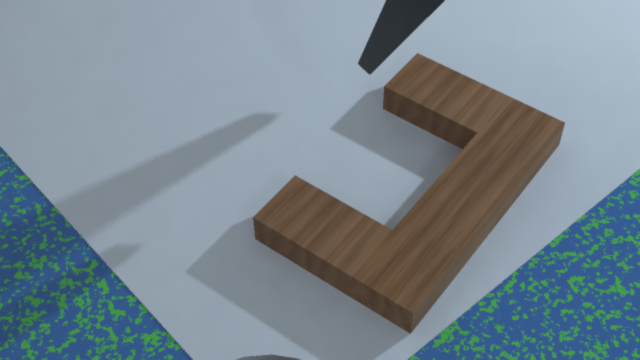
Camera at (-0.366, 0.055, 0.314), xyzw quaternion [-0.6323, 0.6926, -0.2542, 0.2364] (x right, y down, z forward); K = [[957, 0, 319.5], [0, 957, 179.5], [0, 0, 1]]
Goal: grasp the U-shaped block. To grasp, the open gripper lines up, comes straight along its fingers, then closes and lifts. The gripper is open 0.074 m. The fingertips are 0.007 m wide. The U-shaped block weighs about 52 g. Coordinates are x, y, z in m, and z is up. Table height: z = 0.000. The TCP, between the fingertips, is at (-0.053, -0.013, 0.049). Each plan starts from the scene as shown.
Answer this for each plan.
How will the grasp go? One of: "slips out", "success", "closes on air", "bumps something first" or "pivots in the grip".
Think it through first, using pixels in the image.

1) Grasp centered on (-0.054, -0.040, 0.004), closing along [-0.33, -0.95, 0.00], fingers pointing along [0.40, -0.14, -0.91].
Open fingertips: (389, 77) and (548, 103)
Their height above the table: 0.004 m
Way in: clear.
The fingers overlap it by 0.013 m from their tips.
They meet a corner or a slope.
That's too steep for friction to hold.
Answer: slips out

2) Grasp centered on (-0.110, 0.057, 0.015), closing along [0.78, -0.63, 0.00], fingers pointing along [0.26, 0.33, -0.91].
Open fingertips: (207, 242) and (312, 127)
Their height above the table: 0.015 m
Way in: clear.
Between the pads: nothing. They close 0.004 m to the side of it.
Answer: closes on air

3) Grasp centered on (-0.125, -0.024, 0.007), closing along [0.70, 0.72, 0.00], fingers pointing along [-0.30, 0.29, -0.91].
Open fingertips: (391, 166) and (542, 253)
Their height above the table: 0.007 m
Way in: clear.
The fingers overlap it by 0.010 m from their tips.
Width at the pads: 0.027 m
Once gripped, the pads press on it head-on.
Weight: about 52 g
Center of mass: (429, 187)
The pads can hold that.
Answer: success
